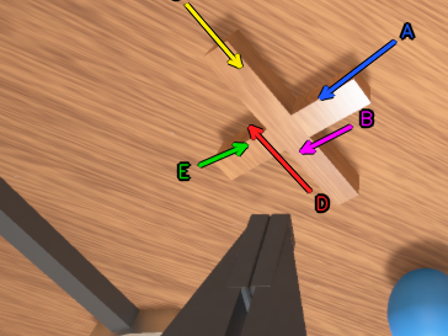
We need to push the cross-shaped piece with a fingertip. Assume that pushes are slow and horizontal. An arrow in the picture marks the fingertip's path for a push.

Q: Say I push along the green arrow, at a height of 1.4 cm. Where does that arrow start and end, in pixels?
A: From (200, 165) to (245, 145)

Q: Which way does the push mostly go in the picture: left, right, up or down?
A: right

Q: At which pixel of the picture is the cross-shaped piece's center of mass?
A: (291, 124)

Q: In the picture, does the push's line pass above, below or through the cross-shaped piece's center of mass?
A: Through it

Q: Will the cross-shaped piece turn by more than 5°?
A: No.
